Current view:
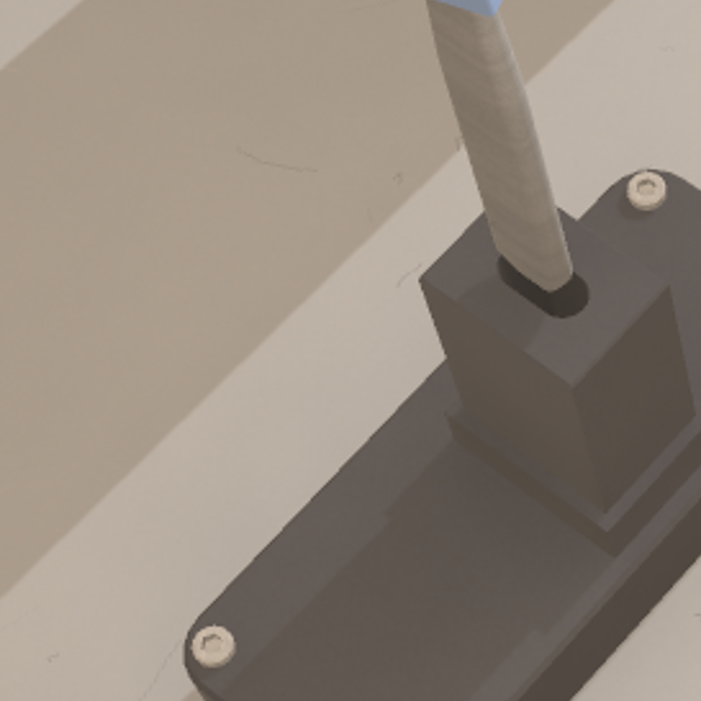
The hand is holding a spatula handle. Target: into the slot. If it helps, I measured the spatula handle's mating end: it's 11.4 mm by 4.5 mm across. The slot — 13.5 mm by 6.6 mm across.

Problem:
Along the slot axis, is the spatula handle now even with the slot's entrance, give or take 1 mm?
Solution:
Yes
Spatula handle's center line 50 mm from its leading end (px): [473, 45]
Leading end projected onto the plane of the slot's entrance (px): [539, 274]
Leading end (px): [538, 273]
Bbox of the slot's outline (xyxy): [496, 243, 589, 317]
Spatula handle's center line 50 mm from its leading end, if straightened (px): [474, 45]
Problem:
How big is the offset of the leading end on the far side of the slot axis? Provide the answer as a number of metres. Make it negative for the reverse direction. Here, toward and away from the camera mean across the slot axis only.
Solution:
0.0010
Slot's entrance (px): [543, 280]
